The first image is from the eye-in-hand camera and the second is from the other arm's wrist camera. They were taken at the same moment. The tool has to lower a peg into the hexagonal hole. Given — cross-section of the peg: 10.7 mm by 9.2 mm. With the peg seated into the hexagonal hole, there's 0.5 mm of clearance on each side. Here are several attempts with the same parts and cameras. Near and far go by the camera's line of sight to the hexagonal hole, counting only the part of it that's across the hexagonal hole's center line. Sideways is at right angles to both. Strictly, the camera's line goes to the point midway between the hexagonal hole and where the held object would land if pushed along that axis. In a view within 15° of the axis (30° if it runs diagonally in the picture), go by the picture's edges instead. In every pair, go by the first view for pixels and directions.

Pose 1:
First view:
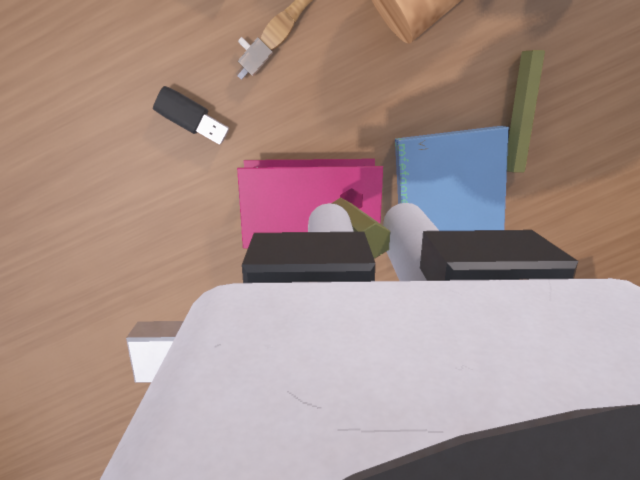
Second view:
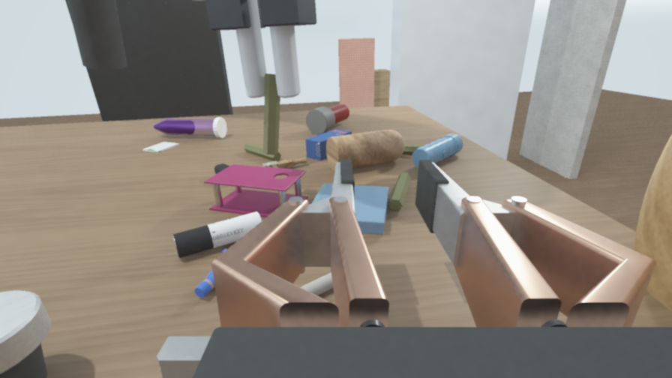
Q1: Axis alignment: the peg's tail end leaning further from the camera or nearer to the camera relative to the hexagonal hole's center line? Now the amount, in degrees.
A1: Nearer, 3.4°

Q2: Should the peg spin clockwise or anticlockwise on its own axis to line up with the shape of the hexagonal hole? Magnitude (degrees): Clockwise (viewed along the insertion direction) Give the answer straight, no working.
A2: 0.0°

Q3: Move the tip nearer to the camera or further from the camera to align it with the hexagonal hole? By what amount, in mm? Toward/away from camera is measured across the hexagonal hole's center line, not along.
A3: Further, 2.7 mm

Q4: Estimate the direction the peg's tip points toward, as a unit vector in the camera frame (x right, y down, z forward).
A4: [-0.14, -0.23, 0.96]

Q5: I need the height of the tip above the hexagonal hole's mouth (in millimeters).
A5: 16.8 mm

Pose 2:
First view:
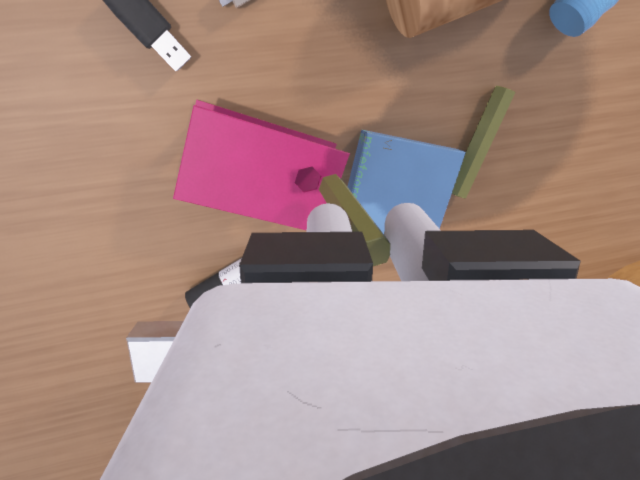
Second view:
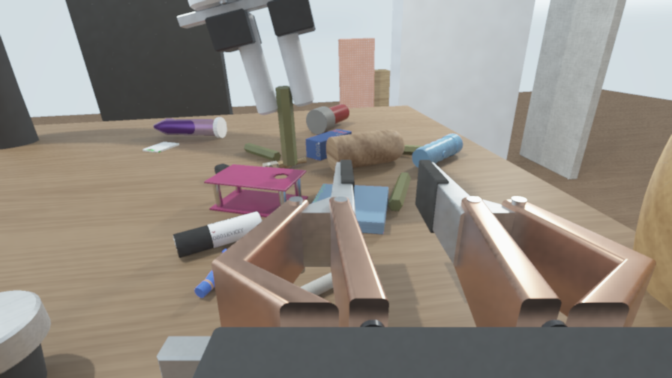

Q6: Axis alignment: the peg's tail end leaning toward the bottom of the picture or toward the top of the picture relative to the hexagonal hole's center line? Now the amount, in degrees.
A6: Down, 5.1°

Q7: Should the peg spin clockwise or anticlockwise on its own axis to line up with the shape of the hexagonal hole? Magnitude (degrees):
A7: Clockwise, 1.1°

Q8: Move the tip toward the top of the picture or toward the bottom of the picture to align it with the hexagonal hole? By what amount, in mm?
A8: Up, 0.5 mm

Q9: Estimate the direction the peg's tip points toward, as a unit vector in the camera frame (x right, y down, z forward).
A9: [-0.22, -0.47, 0.85]

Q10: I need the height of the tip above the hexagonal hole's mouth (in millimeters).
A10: 9.4 mm

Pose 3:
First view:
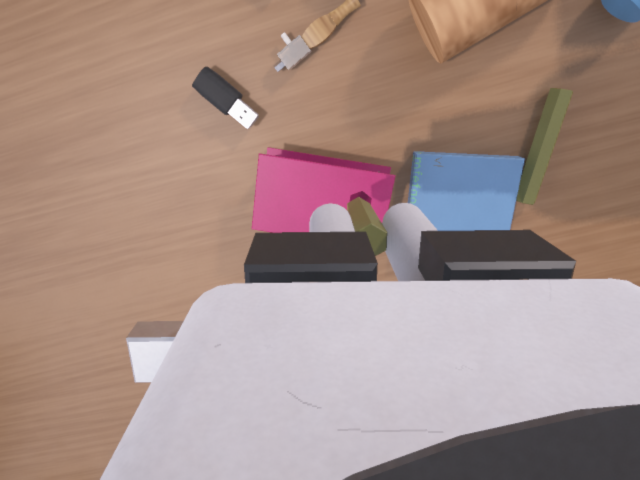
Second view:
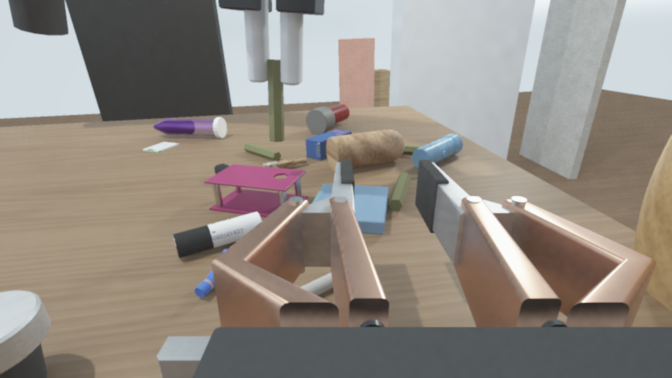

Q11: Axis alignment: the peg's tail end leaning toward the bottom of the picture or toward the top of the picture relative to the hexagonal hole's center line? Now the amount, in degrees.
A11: Up, 5.9°

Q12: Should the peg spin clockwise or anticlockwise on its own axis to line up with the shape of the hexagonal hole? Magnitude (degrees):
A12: Clockwise, 8.6°

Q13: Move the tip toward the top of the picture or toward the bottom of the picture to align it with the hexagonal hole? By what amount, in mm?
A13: Down, 3.7 mm

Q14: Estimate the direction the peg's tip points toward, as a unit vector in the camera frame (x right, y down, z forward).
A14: [0.02, -0.24, 0.97]

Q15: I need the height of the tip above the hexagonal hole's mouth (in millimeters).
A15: 25.2 mm
